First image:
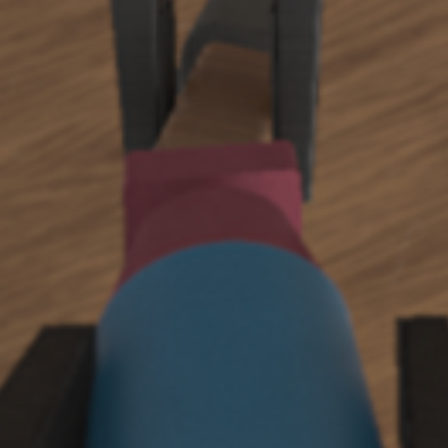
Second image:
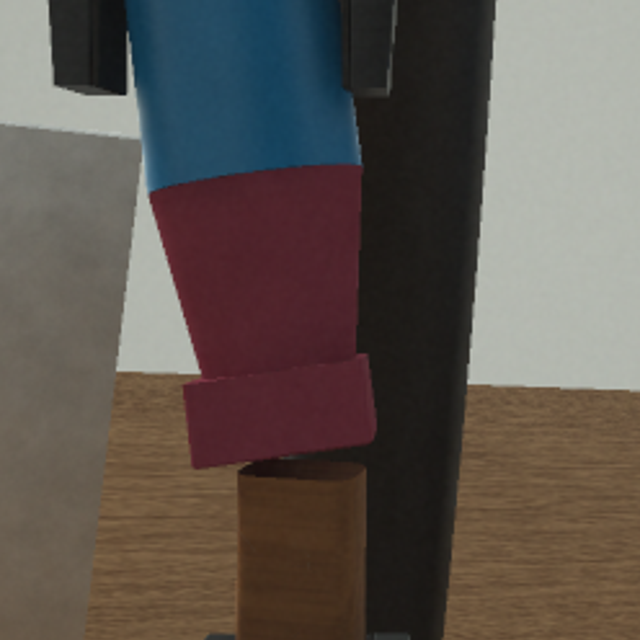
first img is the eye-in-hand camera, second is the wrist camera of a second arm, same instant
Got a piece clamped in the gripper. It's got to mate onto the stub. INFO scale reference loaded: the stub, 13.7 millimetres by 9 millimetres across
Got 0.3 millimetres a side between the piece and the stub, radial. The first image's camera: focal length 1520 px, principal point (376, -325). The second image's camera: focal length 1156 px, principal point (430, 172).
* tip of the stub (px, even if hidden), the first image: (199, 194)
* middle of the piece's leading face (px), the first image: (210, 207)
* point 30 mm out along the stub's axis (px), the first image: (164, 292)
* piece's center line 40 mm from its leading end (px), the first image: (228, 390)
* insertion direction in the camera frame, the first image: [0.00, 0.02, 1.00]
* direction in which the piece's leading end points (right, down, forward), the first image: [-0.15, -0.07, 0.99]
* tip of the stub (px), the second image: (302, 469)
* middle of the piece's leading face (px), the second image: (289, 448)
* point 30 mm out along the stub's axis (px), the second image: (304, 204)
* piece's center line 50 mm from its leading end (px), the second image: (235, 22)
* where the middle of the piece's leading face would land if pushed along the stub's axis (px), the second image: (289, 467)
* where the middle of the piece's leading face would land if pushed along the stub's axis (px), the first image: (212, 201)

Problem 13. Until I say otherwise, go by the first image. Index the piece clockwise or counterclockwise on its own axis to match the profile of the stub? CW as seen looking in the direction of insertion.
clockwise

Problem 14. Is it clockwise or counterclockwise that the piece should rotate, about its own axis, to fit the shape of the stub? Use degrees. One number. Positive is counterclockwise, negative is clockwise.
-14

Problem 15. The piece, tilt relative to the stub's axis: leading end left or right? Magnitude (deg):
left, 10 degrees

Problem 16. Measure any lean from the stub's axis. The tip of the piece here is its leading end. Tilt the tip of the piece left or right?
Right

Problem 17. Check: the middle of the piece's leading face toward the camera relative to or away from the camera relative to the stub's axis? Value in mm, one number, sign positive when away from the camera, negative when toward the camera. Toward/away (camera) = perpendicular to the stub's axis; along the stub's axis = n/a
0.3

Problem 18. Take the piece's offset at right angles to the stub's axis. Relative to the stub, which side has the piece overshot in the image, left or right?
Right

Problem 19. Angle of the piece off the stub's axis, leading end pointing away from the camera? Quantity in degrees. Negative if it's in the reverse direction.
-2

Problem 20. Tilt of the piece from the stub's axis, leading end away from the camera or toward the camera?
toward
